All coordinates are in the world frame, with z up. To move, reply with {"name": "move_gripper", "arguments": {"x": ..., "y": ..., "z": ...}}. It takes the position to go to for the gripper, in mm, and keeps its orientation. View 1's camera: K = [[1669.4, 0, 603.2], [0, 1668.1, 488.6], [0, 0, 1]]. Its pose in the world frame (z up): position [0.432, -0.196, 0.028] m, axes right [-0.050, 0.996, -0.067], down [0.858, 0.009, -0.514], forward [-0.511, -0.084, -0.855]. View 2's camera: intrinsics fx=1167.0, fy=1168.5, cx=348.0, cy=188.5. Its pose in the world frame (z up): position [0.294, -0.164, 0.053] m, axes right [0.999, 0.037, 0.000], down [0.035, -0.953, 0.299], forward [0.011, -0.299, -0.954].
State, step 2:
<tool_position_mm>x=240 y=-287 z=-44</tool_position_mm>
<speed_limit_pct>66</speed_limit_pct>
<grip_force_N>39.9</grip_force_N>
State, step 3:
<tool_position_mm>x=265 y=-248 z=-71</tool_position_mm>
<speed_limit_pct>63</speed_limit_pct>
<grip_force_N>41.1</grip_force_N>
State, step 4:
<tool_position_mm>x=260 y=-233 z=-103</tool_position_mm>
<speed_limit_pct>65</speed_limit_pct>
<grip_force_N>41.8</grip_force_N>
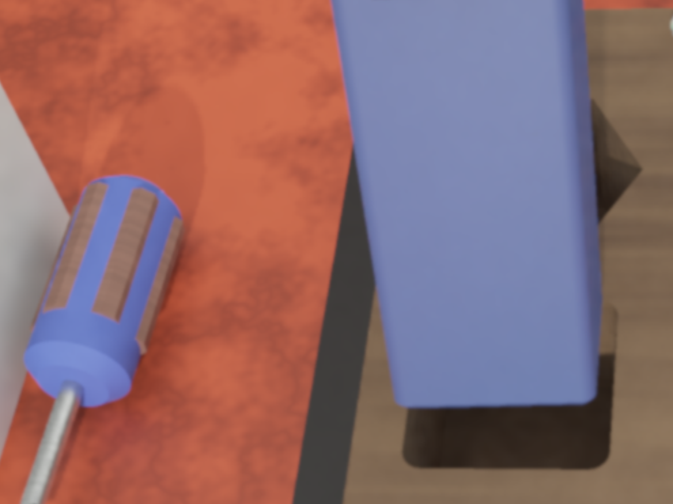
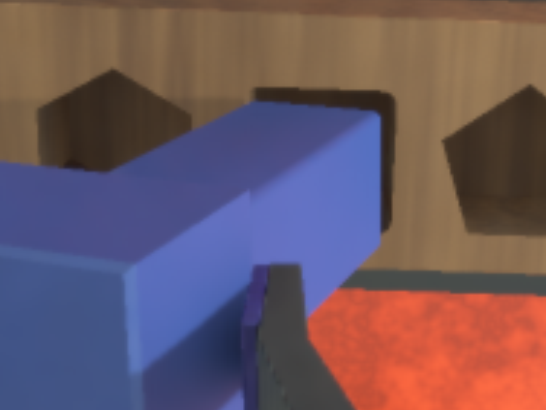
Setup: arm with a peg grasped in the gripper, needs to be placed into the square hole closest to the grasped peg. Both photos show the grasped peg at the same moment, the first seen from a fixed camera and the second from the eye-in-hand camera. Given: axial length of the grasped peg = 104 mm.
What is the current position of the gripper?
x=260 y=-233 z=-103
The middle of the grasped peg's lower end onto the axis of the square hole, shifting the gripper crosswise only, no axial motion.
{"name": "move_gripper", "arguments": {"x": 261, "y": -232, "z": -103}}
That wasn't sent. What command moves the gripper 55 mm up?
{"name": "move_gripper", "arguments": {"x": 260, "y": -233, "z": -48}}
